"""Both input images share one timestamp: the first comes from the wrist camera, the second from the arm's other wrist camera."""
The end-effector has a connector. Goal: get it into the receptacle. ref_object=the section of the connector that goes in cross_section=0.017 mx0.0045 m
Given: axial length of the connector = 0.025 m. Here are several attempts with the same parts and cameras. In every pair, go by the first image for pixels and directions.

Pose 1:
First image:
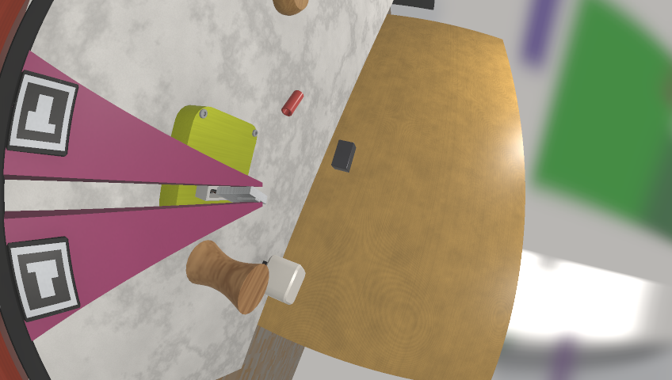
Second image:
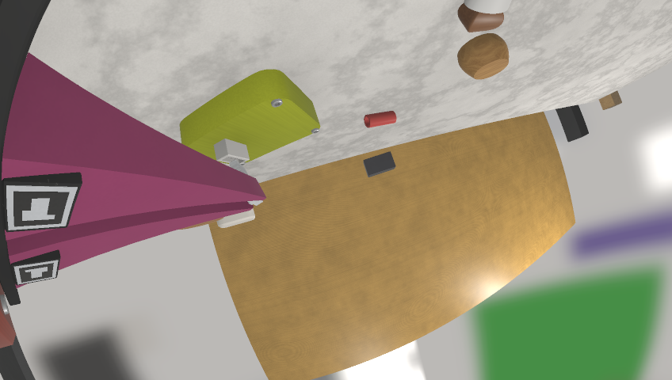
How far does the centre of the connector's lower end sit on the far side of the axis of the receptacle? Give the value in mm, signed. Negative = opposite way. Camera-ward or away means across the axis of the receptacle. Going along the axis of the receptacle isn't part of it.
2
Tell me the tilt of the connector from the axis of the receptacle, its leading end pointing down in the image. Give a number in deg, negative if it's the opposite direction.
15
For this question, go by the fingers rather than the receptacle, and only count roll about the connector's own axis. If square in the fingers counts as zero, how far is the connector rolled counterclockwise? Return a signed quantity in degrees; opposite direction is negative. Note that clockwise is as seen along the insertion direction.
-19
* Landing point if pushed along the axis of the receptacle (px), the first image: (221, 193)
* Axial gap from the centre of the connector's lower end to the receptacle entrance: 3 mm

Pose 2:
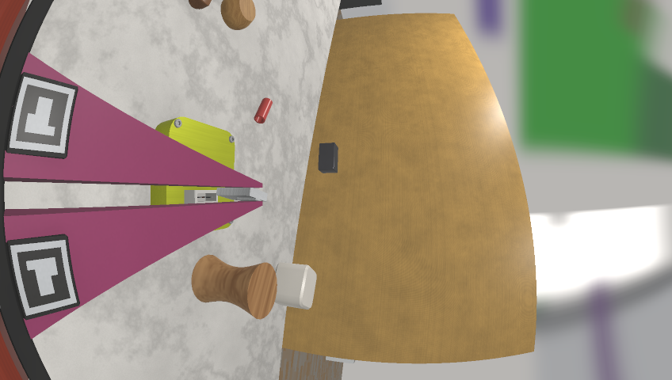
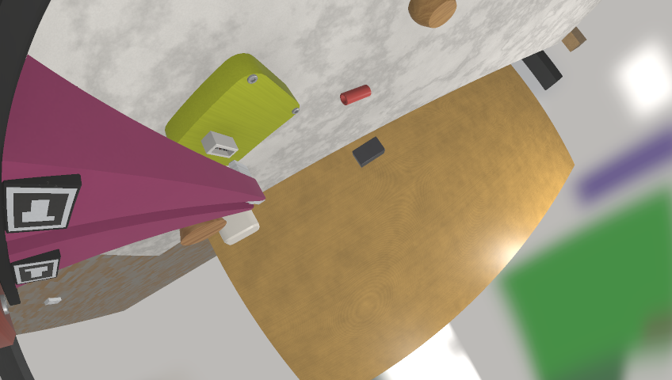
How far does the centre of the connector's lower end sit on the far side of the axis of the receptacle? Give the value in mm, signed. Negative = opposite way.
5
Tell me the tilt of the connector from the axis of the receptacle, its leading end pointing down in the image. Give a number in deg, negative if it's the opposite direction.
-1
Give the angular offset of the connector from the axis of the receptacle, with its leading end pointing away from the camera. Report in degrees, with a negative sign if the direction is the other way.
1
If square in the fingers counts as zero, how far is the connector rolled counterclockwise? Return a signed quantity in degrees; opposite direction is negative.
-11
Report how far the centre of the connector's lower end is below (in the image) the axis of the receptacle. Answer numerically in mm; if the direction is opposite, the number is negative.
-2
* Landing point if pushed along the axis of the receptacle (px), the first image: (213, 194)
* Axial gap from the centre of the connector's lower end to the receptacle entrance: 10 mm

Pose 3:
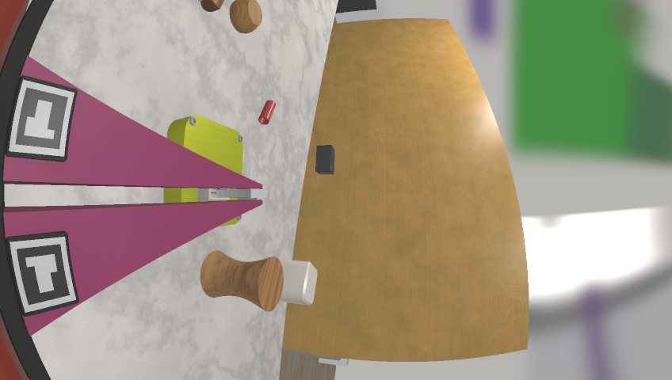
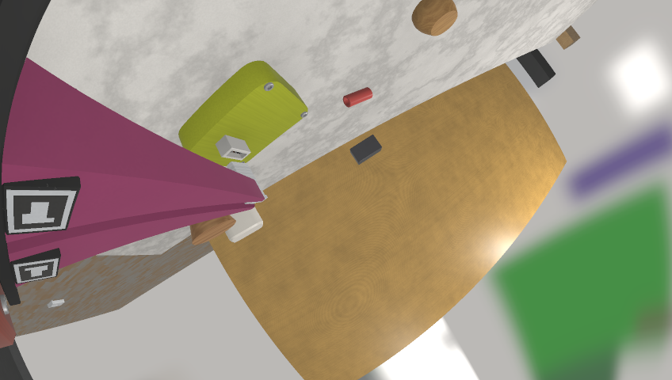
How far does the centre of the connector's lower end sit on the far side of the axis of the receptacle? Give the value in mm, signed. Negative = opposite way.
-5
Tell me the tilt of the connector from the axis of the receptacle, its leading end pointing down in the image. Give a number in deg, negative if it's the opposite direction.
0
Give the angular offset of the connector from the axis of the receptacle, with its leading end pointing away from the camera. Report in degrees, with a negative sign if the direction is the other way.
0
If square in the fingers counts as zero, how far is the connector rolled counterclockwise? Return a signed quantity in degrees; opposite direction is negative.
0
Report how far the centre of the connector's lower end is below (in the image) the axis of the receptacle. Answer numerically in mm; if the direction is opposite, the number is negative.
0
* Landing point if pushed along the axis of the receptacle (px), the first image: (215, 193)
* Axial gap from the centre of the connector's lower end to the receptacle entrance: 8 mm

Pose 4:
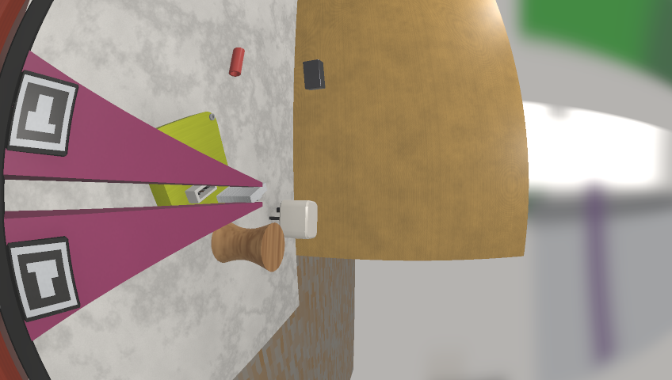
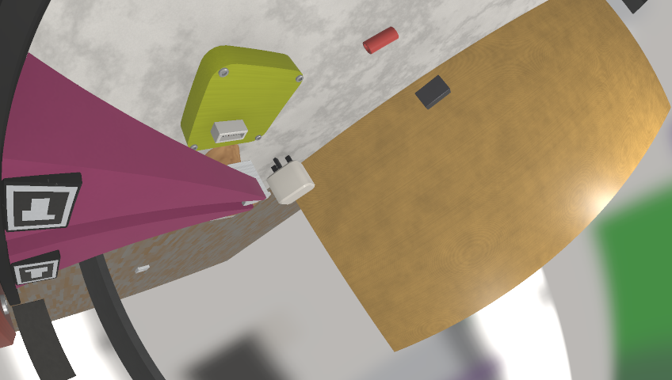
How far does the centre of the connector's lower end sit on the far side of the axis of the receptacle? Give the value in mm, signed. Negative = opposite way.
-5
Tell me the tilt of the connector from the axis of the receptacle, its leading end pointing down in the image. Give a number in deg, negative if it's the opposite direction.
0
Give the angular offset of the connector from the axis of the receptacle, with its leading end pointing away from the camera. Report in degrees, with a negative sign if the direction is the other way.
0
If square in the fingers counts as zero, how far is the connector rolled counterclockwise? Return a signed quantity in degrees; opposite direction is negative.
26
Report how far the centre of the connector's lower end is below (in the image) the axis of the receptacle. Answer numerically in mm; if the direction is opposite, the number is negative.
2
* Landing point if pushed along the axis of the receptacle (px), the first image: (201, 193)
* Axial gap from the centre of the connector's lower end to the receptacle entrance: 21 mm

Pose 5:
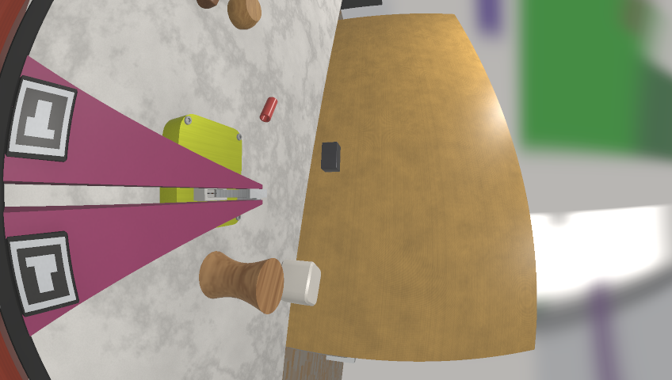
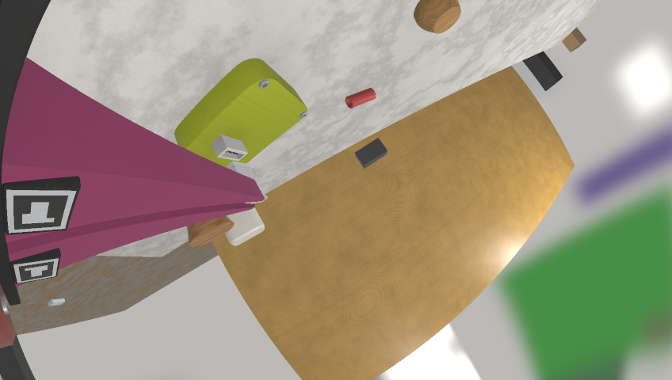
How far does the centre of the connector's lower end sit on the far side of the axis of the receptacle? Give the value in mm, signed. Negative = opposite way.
0
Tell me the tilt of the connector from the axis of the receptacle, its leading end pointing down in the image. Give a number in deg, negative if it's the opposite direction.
0
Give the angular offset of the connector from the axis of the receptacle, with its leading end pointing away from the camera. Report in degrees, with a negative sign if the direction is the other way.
0
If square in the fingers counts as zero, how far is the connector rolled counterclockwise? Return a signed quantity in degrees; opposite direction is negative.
0
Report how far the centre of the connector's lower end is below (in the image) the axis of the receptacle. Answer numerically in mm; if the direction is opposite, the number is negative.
0
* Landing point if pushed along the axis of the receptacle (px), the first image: (216, 193)
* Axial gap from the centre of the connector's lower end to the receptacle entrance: 7 mm
